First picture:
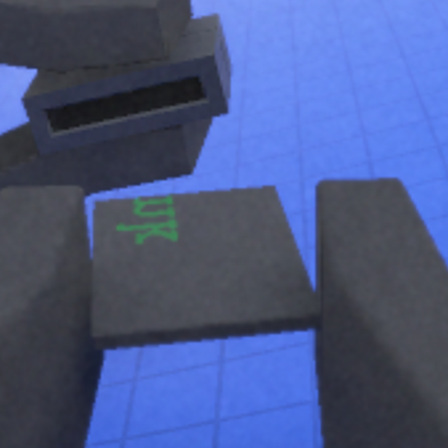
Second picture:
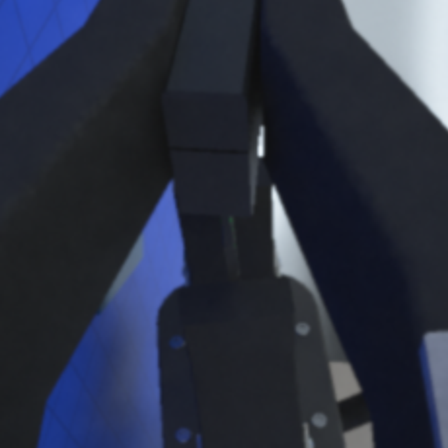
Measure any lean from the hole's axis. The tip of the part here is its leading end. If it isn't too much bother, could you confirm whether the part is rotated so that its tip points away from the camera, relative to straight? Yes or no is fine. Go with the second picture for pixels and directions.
No

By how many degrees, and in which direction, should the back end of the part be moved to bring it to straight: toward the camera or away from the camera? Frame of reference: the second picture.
8°, toward the camera

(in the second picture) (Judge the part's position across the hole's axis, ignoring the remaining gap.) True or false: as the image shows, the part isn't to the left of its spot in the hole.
False

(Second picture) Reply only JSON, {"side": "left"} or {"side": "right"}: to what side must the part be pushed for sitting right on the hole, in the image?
{"side": "right"}

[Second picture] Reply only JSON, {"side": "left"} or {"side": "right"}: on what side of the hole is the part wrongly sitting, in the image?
{"side": "left"}

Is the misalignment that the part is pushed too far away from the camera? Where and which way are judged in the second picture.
Yes

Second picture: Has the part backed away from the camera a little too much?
Yes

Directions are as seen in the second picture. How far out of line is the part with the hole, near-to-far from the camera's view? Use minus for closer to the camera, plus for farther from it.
+11.7 mm
